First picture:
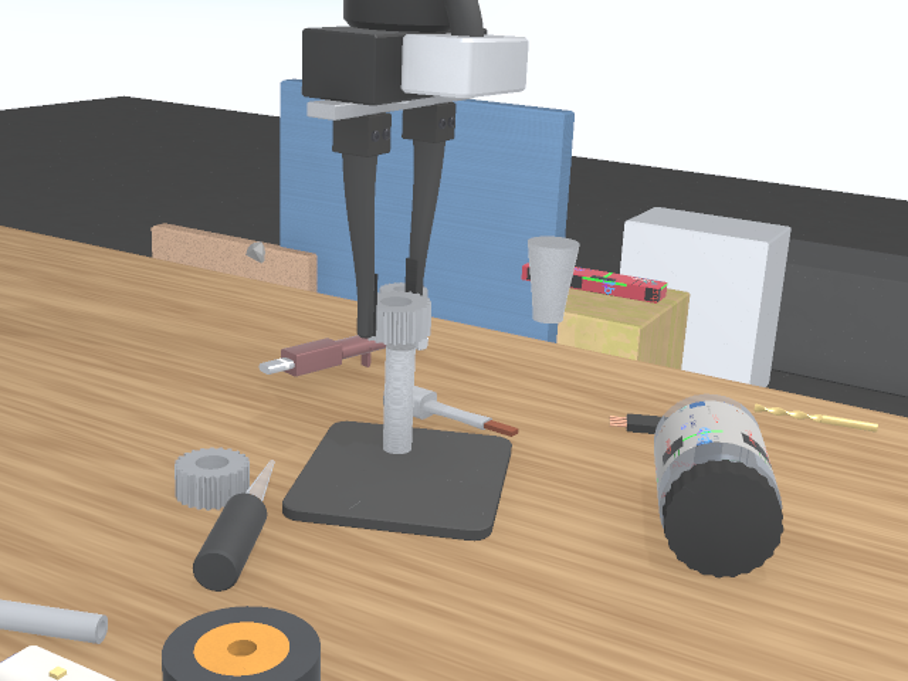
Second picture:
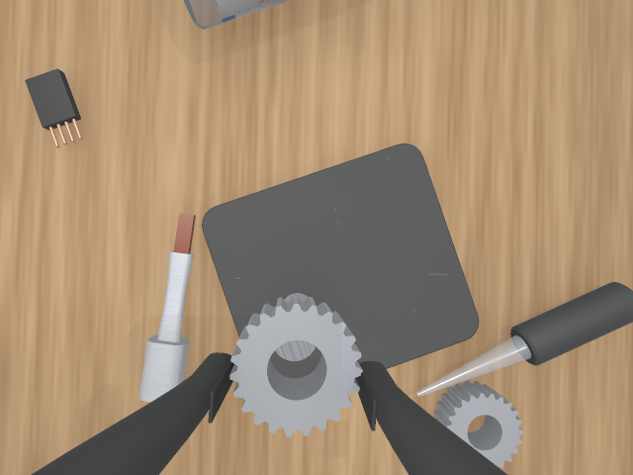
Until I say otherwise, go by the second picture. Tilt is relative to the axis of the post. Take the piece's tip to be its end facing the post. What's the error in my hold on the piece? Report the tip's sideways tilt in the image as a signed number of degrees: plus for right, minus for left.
-2°
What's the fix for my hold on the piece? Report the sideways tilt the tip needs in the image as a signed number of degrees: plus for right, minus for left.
2°
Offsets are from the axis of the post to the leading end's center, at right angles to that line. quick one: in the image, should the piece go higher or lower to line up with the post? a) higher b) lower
a
